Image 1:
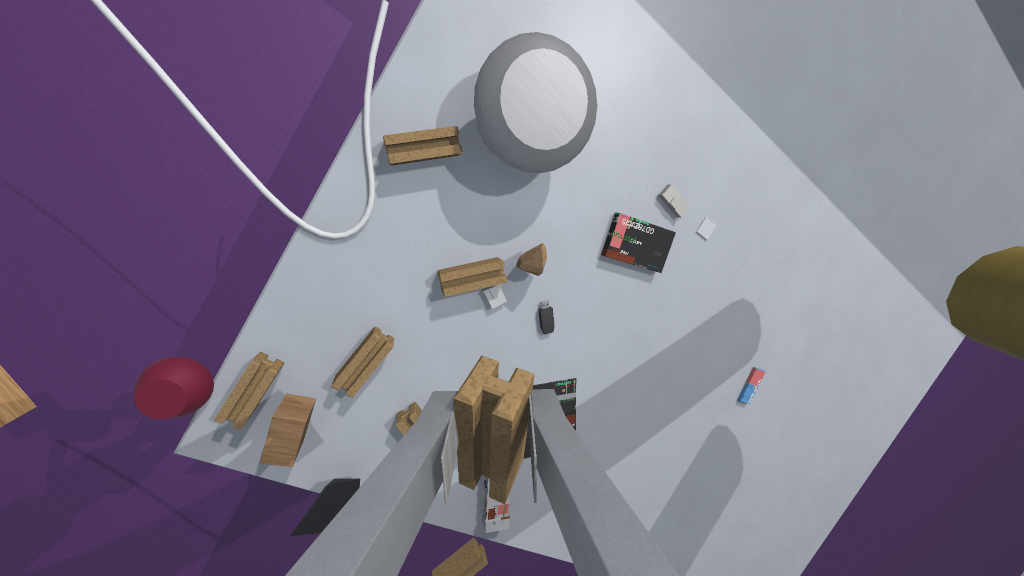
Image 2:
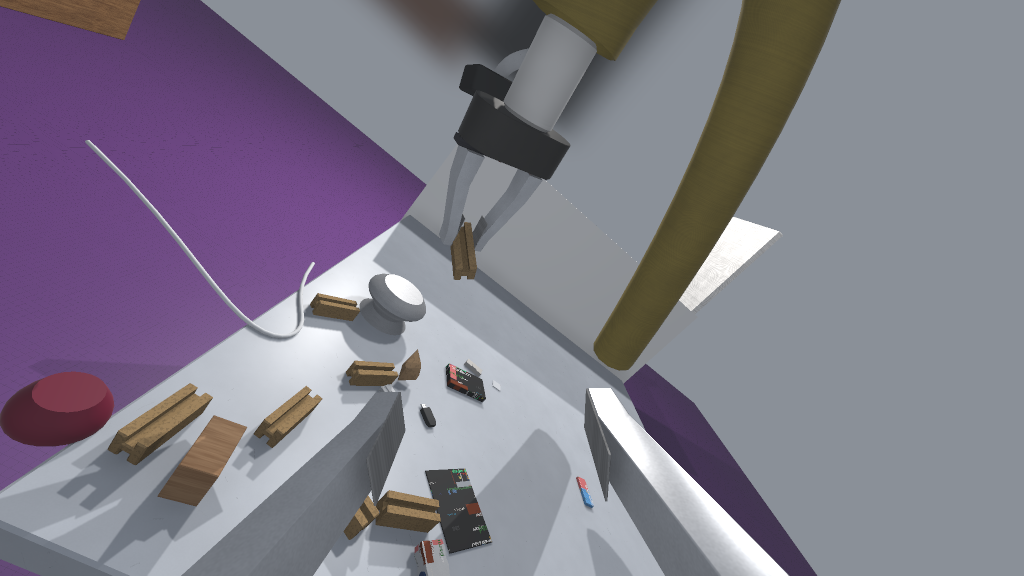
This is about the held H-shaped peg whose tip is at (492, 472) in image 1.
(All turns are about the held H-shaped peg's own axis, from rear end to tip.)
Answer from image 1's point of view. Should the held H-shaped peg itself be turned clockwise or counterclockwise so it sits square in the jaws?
Counterclockwise
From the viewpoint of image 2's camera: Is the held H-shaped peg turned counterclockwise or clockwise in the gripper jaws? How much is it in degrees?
Counterclockwise, 23°
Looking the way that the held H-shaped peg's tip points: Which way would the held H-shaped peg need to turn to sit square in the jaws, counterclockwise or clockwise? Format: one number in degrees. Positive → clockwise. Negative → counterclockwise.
-23
